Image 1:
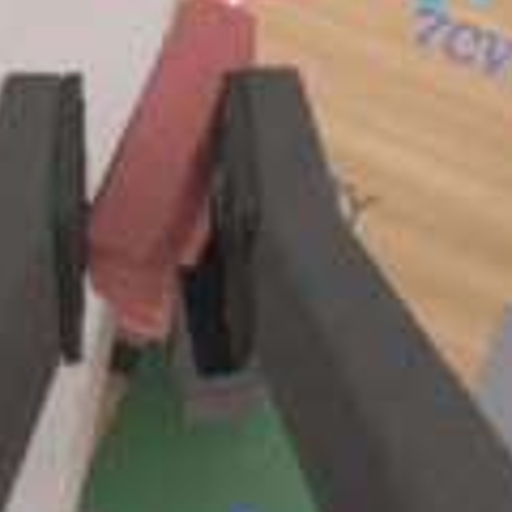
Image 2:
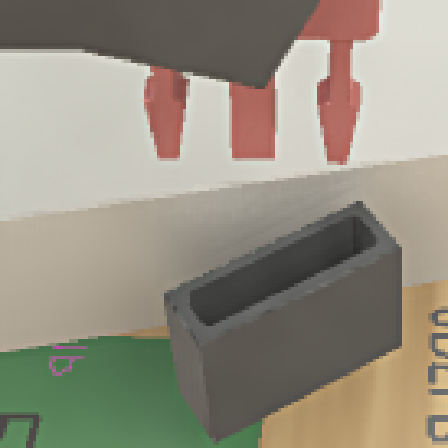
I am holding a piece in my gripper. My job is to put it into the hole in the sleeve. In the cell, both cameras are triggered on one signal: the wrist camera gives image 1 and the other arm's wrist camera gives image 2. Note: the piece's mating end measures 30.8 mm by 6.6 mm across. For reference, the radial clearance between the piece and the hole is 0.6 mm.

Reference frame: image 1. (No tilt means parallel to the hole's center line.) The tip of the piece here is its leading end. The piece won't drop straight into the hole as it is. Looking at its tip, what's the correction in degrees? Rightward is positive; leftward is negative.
-2°
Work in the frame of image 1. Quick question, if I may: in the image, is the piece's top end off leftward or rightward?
It is off 2° leftward.
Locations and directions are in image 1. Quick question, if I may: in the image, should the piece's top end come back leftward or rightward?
It should come back 2° rightward.
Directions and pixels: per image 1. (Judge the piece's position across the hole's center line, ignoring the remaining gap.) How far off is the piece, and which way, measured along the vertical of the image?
2 mm toward the bottom
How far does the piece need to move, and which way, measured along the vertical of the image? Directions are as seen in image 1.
2 mm toward the top
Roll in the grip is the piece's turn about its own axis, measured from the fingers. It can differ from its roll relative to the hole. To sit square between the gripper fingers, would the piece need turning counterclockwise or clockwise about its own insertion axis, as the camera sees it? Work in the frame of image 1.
Counterclockwise
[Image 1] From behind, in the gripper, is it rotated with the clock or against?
with
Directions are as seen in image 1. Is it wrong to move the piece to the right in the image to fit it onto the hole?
No
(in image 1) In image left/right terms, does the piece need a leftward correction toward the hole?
No
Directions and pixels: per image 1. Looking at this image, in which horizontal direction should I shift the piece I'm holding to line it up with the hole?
To the right.
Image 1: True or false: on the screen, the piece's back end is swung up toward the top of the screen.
True
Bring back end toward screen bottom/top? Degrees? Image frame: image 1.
Toward screen bottom, 4°
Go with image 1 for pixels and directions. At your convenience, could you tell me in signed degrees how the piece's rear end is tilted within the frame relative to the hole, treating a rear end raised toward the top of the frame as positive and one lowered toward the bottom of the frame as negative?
+4°
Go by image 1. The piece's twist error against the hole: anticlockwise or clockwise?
The twist error is clockwise.
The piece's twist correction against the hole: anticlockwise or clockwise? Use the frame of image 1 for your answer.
The twist correction is anticlockwise.
